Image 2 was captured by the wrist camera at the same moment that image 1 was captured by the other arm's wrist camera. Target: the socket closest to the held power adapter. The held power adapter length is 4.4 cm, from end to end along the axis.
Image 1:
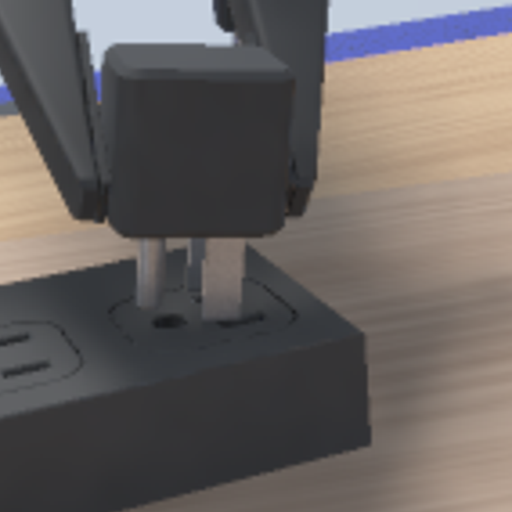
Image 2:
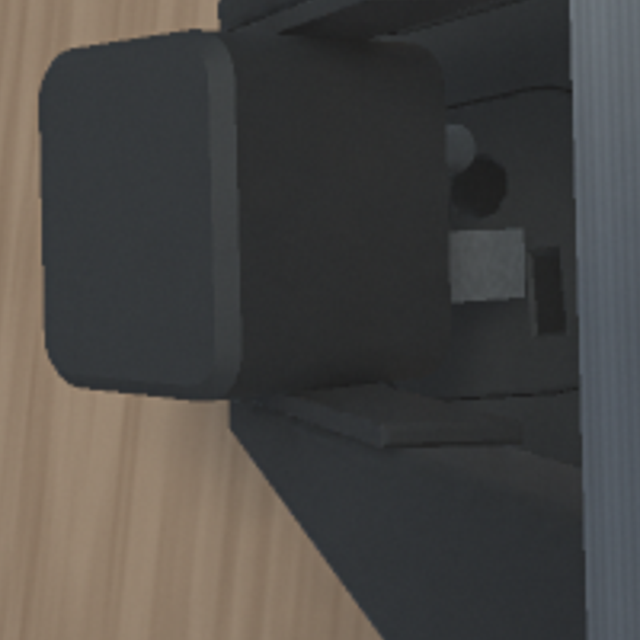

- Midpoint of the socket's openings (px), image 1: x=201, y=313
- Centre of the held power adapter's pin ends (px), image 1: x=182, y=305
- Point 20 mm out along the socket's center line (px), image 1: x=191, y=203
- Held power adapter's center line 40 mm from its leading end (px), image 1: x=196, y=78
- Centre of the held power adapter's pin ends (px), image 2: x=458, y=209
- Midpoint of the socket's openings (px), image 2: x=480, y=246
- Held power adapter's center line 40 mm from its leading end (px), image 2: x=154, y=216
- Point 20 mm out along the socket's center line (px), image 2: x=347, y=222
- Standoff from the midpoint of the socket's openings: 2 mm
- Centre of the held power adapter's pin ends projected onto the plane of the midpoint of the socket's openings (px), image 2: x=473, y=212
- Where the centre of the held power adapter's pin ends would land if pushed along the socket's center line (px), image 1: x=183, y=318
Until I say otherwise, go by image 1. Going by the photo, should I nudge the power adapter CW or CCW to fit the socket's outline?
Nudge it 8° CCW.
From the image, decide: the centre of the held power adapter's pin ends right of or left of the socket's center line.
Left
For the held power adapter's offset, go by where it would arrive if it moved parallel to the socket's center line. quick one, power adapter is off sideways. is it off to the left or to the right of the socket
to the left
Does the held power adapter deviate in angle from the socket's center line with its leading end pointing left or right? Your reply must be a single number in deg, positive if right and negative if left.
-8
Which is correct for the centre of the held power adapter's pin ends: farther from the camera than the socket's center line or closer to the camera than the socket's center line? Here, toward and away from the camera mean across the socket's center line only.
Closer
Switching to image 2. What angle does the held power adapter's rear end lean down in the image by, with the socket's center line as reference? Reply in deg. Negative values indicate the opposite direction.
8
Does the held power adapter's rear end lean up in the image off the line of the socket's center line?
No
